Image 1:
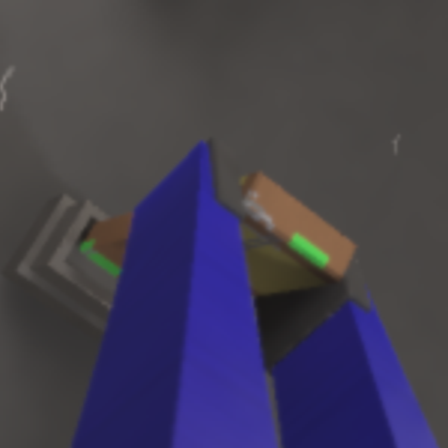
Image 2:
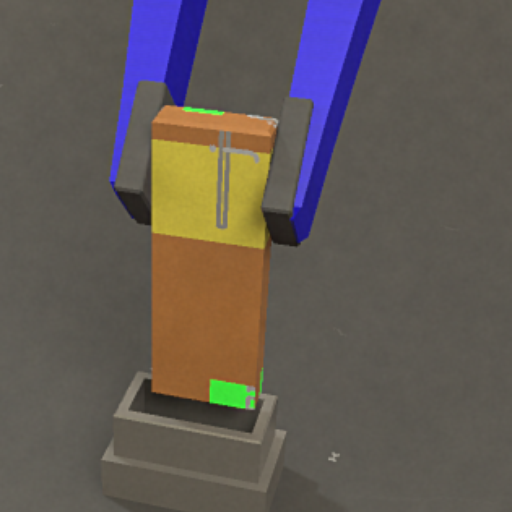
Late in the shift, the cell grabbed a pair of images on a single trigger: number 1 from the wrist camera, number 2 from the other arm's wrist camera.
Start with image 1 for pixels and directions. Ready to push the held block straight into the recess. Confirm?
Yes. It's lined up and straight, so slide it straight in.

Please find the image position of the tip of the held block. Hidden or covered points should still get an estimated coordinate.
(126, 266)

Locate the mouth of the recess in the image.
(126, 273)

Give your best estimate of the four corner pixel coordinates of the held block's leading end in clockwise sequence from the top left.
(95, 227), (170, 281), (157, 304), (81, 250)

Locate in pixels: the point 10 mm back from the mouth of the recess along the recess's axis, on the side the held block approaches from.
(149, 269)

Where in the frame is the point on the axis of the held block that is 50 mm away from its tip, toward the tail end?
(269, 235)

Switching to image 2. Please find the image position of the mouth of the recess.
(196, 404)

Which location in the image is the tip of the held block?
(206, 393)

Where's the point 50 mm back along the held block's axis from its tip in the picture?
(214, 165)

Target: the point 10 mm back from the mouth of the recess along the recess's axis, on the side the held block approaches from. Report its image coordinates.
(197, 364)

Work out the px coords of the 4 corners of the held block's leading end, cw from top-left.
(163, 377), (257, 394), (251, 410), (155, 392)

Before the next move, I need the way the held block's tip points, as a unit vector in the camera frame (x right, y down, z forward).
[0.01, 0.83, 0.56]

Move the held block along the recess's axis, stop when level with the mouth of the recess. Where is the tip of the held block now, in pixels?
(206, 406)

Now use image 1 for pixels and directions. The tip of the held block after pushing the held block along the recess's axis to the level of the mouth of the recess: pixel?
(119, 267)
